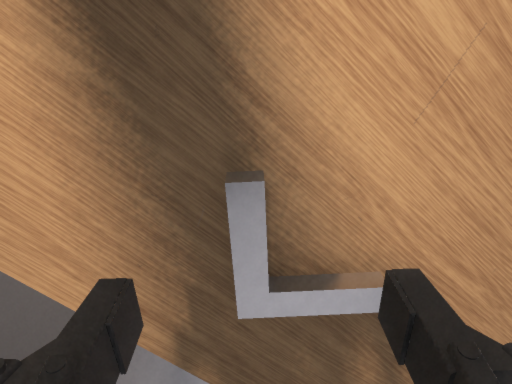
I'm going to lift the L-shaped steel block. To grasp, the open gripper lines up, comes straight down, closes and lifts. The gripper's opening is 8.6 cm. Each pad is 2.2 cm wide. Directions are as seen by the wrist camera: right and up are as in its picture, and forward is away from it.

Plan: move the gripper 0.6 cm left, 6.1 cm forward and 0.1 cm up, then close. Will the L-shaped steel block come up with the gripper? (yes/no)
yes

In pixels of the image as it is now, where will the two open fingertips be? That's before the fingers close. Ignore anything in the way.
[168, 263] and [328, 258]
